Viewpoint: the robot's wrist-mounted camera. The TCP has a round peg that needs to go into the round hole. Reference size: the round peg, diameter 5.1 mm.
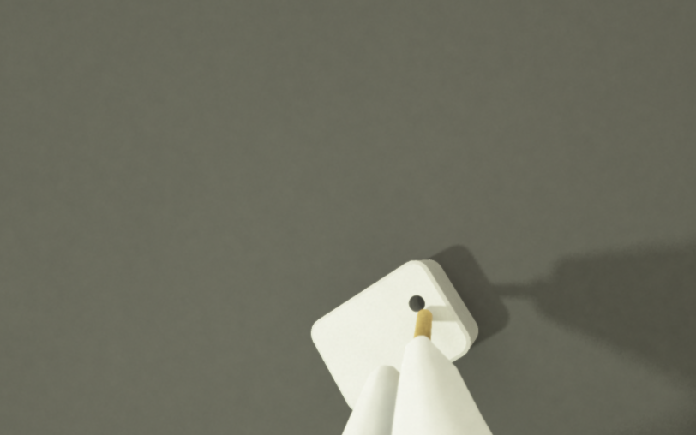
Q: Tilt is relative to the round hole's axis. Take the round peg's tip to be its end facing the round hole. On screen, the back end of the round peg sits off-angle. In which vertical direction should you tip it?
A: Up
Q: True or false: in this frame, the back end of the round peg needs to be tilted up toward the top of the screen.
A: True
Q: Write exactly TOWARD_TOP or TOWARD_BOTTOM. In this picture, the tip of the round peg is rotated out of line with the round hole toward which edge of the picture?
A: TOWARD_TOP
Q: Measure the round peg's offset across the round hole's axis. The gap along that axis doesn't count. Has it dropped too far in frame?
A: Yes
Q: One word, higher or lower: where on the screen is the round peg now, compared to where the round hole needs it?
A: lower
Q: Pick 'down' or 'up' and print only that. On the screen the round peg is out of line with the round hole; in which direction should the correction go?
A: up
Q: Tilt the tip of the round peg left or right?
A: Right
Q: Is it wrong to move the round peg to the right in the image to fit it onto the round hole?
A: Yes
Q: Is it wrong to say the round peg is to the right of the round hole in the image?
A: No
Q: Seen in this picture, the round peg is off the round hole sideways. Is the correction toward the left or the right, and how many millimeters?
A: Toward the left, 3 mm
